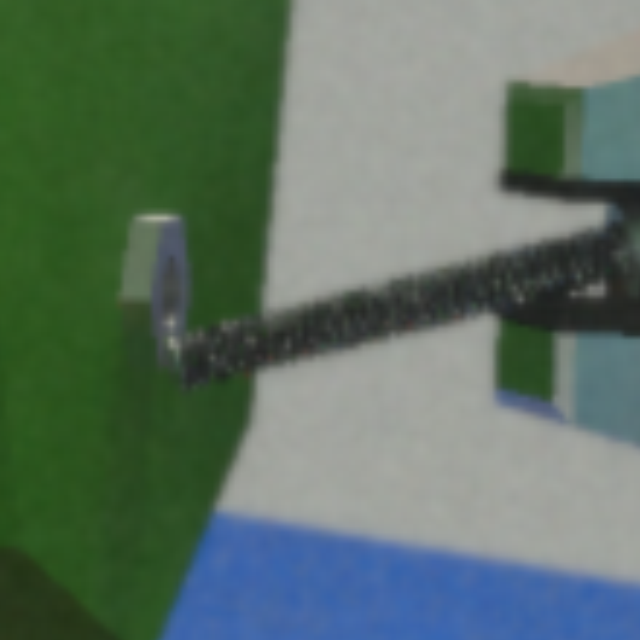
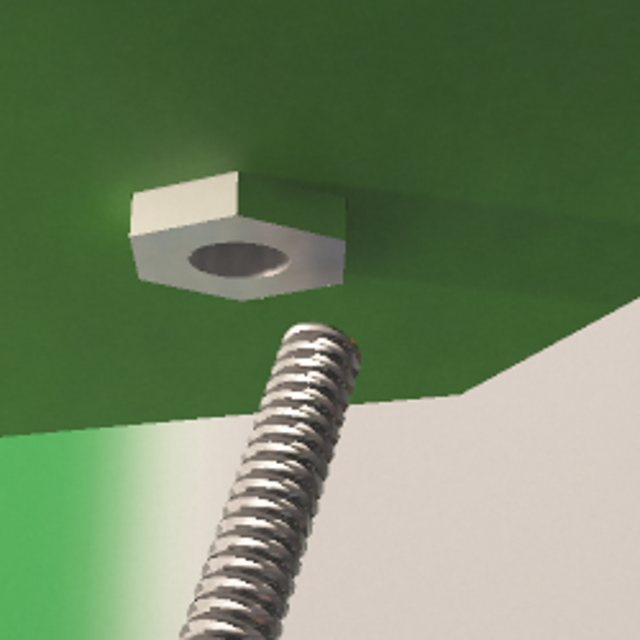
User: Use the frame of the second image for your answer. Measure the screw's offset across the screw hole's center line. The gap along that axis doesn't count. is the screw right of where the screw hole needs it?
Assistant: yes

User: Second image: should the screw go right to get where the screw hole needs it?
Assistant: no

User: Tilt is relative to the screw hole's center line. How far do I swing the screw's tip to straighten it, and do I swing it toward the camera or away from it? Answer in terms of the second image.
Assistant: 22°, toward the camera

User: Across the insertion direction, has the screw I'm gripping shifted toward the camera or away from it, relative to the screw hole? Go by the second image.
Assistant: It has shifted away from the camera.

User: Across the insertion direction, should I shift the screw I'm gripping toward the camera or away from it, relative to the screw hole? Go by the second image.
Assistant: I should shift it toward the camera.

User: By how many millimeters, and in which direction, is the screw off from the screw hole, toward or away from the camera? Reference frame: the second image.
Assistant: 6.8 mm away from the camera

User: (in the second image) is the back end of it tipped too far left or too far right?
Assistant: left
